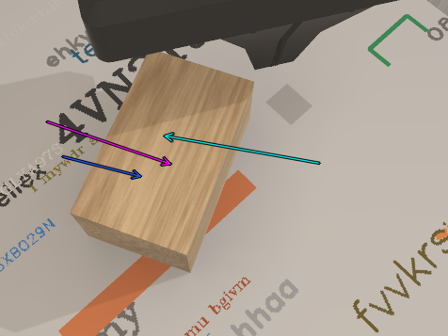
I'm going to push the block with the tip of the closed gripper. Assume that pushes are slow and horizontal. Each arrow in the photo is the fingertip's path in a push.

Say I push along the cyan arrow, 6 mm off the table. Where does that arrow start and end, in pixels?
From [319, 163] to [164, 135]

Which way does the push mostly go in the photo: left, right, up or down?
left

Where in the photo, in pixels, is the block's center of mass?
[169, 160]

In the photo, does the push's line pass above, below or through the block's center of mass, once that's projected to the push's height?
Above it

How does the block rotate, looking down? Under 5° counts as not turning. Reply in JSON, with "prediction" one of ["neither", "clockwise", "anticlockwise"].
{"prediction": "anticlockwise"}
